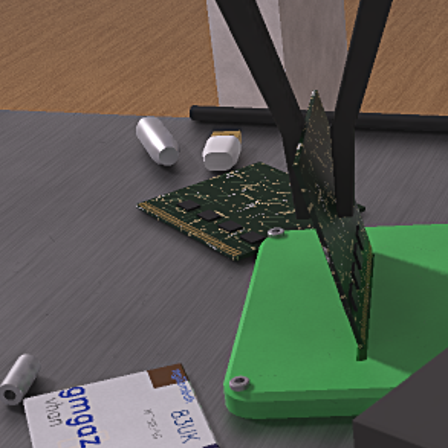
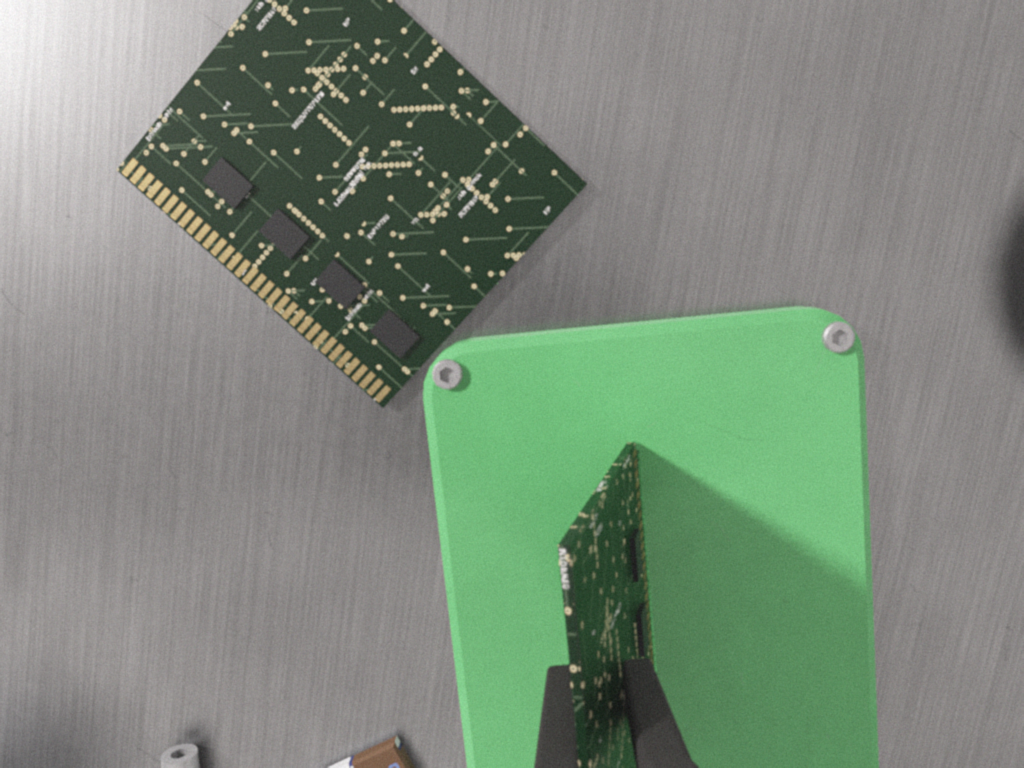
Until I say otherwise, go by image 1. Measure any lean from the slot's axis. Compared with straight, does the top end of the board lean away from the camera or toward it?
away
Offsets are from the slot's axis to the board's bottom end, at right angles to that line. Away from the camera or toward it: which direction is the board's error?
Away from the camera.
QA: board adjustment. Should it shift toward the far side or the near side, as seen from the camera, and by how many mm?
Near side, 2 mm
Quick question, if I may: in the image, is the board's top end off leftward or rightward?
It is off 14° leftward.
